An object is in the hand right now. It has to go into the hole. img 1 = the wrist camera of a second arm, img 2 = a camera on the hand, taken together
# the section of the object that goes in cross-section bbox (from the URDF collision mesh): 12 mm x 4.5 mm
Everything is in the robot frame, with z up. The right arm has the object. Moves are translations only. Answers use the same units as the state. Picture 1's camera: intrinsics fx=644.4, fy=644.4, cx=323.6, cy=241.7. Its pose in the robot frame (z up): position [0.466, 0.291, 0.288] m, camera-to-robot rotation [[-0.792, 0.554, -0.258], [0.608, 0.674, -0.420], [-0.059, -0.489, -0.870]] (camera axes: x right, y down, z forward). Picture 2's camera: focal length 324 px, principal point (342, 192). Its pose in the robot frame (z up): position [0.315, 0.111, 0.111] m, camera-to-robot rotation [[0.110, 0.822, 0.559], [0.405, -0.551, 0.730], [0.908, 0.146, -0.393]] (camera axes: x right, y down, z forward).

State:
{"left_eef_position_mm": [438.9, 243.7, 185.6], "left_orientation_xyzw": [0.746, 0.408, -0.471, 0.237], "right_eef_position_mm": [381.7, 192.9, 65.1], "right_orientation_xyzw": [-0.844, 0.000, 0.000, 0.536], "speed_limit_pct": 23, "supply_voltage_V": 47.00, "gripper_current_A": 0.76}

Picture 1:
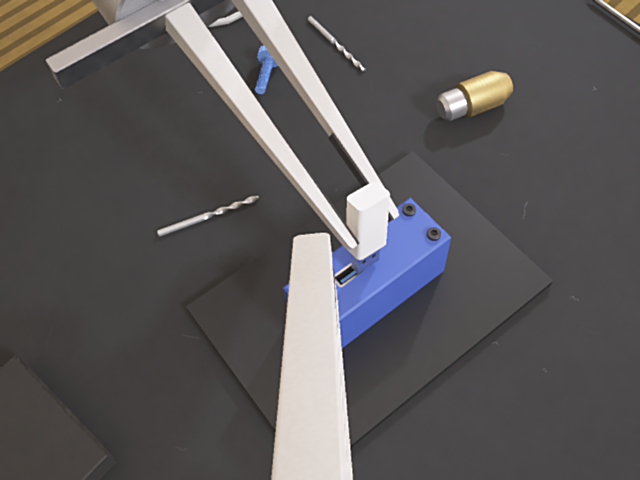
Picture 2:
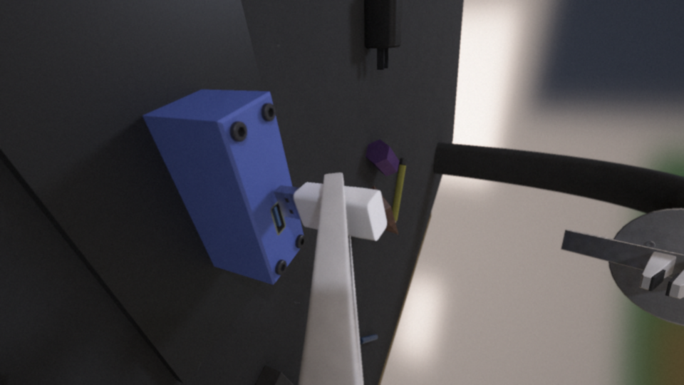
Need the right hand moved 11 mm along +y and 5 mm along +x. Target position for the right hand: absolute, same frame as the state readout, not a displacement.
[386.7, 203.9, 65.1]
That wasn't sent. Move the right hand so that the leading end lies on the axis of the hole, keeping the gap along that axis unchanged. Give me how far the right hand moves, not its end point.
[7.8, -1.9, 0.0]
